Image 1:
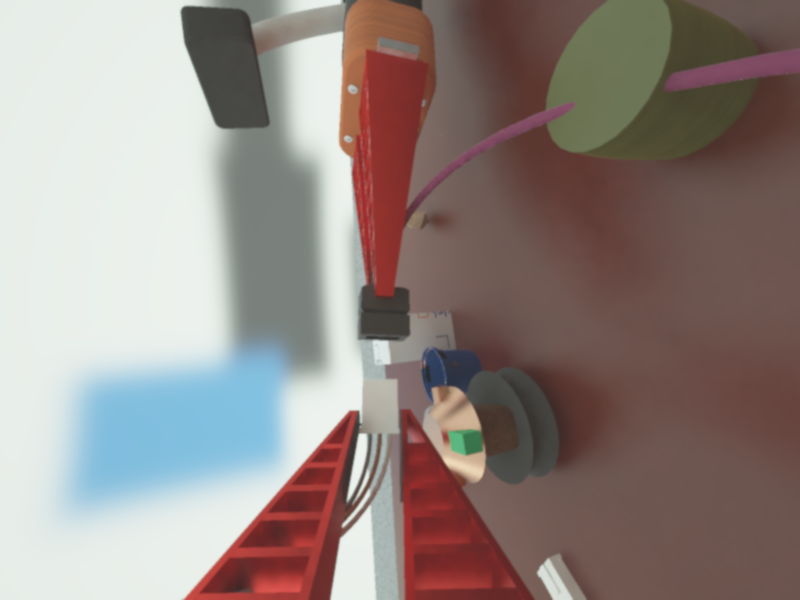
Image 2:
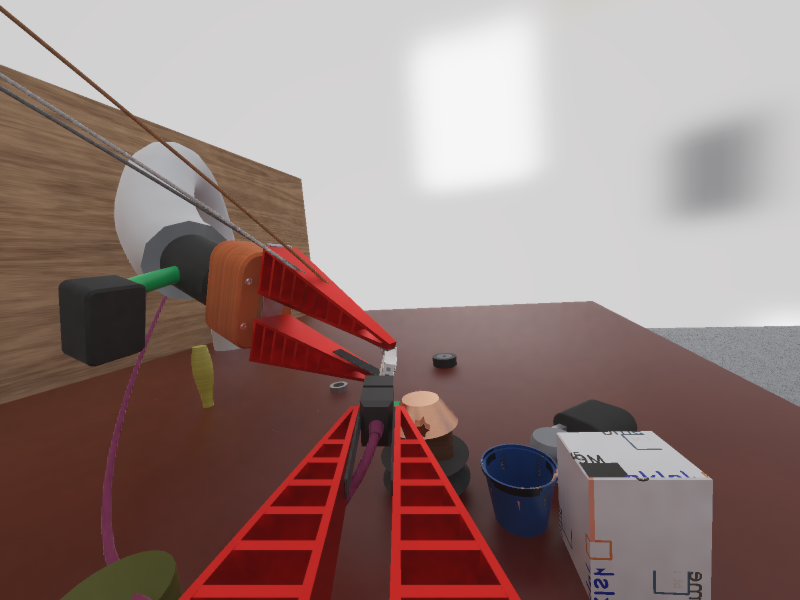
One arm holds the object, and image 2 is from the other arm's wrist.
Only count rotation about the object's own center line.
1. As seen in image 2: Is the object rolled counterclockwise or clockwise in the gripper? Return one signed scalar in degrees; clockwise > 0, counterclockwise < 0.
0
